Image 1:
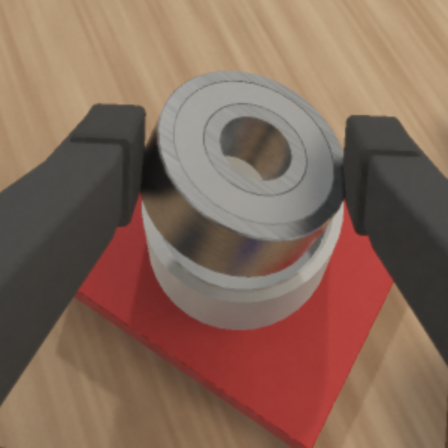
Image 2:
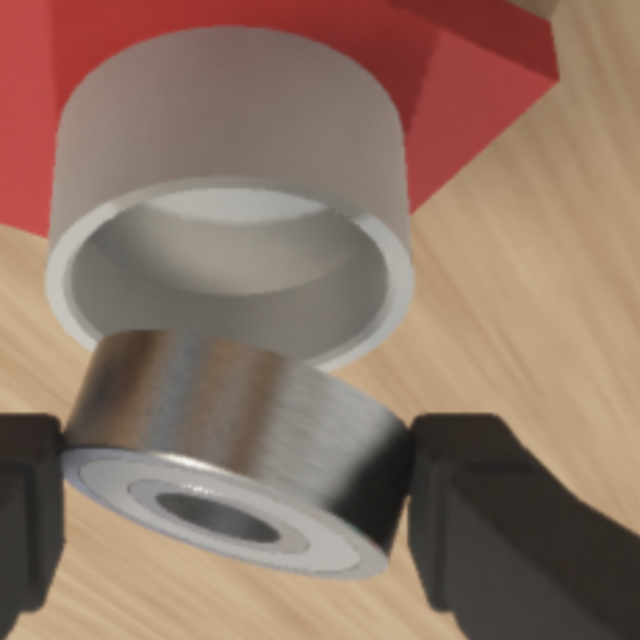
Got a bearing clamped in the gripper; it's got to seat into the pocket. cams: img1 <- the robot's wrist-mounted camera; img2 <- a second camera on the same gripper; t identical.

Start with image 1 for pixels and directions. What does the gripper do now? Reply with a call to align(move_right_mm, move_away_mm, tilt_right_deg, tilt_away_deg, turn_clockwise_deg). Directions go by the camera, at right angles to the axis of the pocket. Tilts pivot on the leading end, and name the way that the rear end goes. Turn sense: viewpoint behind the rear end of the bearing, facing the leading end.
align(2.6, 5.7, -17, -13, 0)

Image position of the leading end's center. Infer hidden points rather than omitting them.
(232, 186)

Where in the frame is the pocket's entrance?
(243, 198)

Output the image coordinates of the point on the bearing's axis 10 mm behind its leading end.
(250, 157)

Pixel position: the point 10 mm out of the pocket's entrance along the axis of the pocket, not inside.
(245, 180)

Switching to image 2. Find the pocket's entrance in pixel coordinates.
(229, 293)

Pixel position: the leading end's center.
(254, 407)

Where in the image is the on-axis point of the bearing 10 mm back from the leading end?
(227, 490)

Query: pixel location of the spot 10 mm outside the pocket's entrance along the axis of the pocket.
(229, 363)

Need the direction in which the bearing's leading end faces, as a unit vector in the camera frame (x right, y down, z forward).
[0.30, -0.90, 0.32]

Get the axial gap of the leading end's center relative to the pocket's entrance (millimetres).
19

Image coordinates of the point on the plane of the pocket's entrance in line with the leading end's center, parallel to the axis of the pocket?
(253, 267)

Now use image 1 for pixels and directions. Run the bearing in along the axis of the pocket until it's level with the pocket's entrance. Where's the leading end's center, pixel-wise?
(229, 222)

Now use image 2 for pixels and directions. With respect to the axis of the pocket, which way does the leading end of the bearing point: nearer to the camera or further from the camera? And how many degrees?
12° nearer

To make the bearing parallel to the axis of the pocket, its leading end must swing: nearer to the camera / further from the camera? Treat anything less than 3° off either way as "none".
Further

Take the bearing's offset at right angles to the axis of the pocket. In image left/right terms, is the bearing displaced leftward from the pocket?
No
